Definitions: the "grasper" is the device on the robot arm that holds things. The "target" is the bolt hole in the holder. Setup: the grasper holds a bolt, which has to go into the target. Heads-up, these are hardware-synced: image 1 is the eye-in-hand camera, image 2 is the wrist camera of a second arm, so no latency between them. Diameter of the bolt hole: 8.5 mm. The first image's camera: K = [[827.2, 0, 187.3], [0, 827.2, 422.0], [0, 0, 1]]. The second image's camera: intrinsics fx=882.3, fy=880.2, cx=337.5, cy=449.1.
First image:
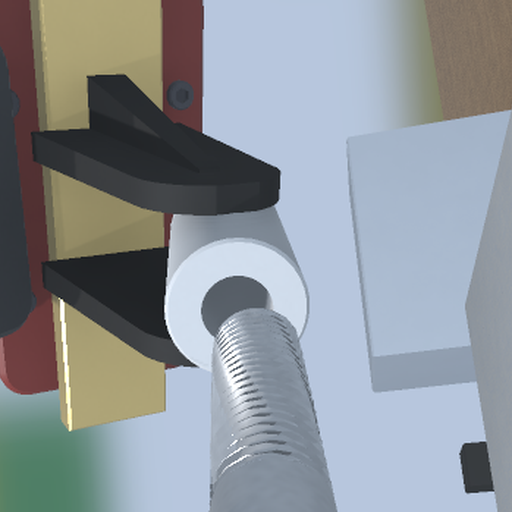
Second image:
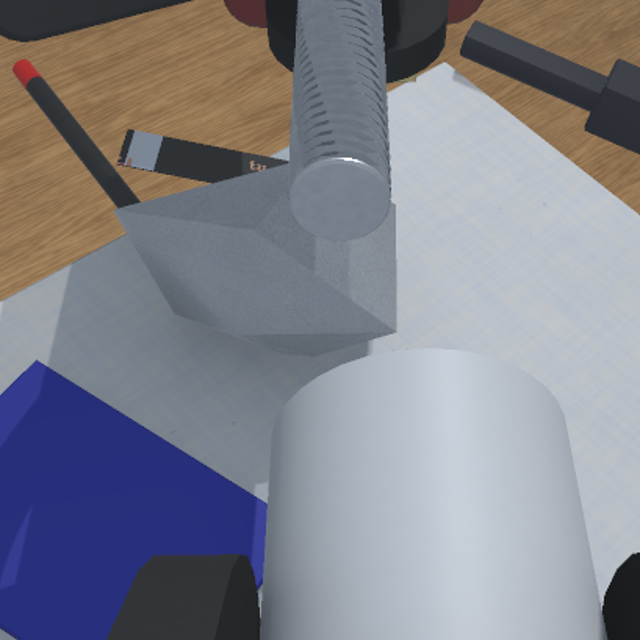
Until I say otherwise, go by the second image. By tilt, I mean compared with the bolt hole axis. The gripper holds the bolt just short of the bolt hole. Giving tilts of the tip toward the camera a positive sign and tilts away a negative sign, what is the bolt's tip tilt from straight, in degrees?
-2°
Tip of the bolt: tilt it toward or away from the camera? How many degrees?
Toward, 2°
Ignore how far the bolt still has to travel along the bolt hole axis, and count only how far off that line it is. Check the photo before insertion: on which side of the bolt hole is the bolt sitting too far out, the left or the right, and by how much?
The left, 4.6 mm
